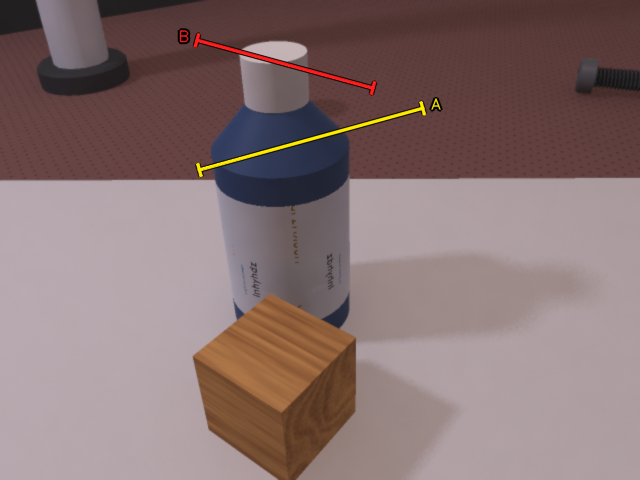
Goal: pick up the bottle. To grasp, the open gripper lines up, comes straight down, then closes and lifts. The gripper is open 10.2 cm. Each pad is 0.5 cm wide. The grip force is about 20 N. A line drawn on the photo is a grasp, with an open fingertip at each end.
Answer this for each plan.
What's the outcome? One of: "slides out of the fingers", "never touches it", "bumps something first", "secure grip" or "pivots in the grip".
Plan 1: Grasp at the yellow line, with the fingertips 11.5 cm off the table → never touches it
